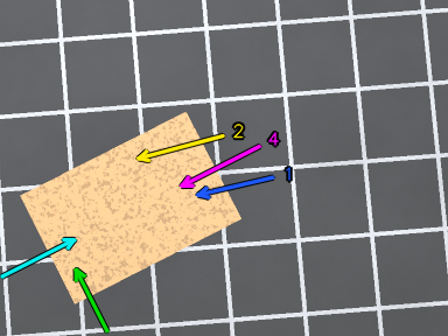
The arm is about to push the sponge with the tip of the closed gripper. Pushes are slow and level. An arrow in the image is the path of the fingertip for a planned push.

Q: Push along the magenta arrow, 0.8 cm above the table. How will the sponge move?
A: It slides along with almost no turn.
